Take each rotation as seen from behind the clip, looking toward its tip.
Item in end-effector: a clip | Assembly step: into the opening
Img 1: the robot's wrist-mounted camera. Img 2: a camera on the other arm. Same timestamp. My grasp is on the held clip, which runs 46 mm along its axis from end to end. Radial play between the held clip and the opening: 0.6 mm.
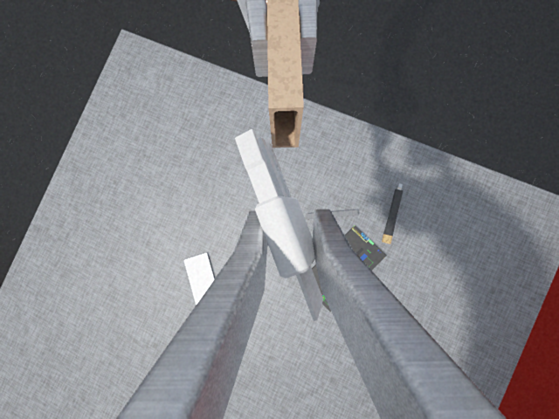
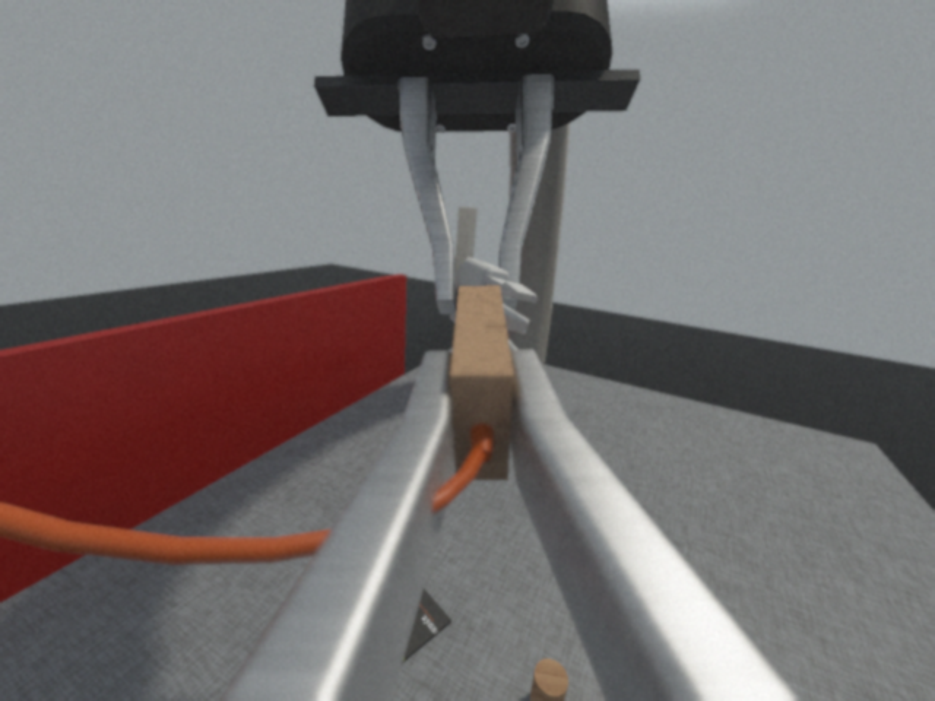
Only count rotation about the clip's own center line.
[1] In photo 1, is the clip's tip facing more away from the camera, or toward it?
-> away

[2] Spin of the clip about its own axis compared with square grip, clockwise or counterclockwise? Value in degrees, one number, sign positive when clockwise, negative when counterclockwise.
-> -17

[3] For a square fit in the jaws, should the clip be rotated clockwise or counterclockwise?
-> clockwise
